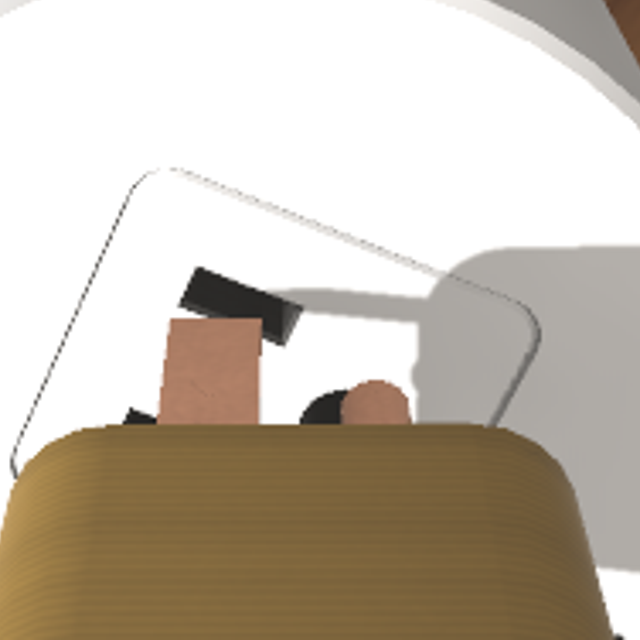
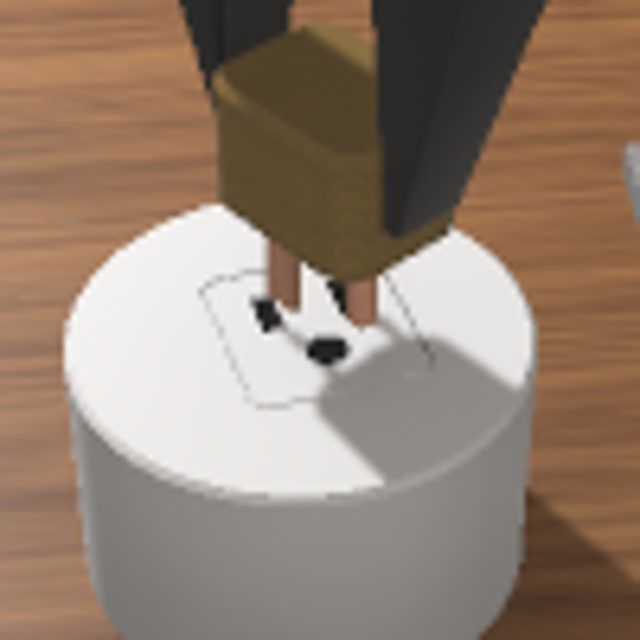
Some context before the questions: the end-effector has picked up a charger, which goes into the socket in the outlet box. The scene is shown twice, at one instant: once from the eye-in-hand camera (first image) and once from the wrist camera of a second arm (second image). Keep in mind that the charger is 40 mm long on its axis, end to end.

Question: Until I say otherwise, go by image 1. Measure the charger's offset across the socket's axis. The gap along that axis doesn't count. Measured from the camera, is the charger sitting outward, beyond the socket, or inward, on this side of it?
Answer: Inward
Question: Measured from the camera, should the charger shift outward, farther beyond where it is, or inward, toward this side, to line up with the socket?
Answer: Outward
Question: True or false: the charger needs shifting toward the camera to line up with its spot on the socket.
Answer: False
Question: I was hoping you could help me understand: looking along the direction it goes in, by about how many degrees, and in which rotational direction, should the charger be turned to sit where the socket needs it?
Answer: 24° clockwise
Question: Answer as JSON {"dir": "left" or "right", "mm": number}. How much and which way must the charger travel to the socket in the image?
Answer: {"dir": "left", "mm": 1.4}
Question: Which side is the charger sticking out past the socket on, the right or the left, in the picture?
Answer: right
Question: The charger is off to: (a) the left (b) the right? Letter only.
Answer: b
